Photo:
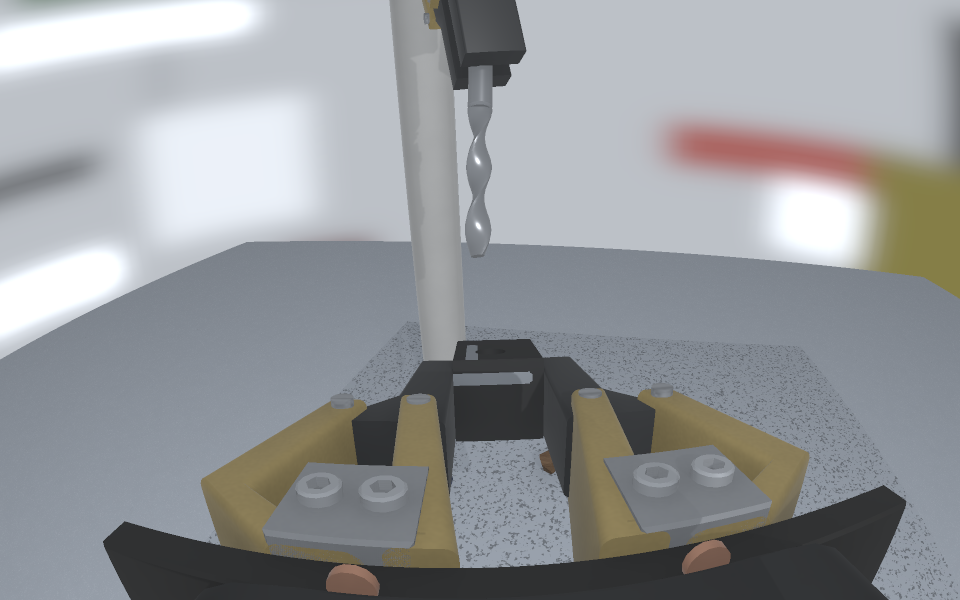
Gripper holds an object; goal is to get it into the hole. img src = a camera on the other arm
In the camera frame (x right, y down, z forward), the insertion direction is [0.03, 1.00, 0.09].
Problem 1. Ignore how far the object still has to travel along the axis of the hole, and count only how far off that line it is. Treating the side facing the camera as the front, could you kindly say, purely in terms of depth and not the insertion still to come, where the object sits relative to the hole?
Behind it
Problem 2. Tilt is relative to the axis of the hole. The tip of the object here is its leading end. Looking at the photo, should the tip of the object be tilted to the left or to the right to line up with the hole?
To the right.
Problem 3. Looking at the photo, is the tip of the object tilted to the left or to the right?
To the left.
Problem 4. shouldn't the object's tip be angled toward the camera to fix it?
no
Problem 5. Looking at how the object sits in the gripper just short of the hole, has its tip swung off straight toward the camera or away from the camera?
Its tip has swung 7° toward the camera.
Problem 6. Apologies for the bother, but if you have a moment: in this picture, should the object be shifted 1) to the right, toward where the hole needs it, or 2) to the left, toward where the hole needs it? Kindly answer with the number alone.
1
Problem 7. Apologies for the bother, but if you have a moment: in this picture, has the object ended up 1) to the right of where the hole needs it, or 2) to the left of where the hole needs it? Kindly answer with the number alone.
2
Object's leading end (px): (477, 256)
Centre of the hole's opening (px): (490, 351)
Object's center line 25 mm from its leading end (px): (479, 169)
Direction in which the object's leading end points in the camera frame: [-0.01, 1.00, -0.03]
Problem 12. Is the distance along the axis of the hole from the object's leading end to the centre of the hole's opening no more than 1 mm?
No
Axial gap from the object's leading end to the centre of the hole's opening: 25 mm
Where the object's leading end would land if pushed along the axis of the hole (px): (480, 347)
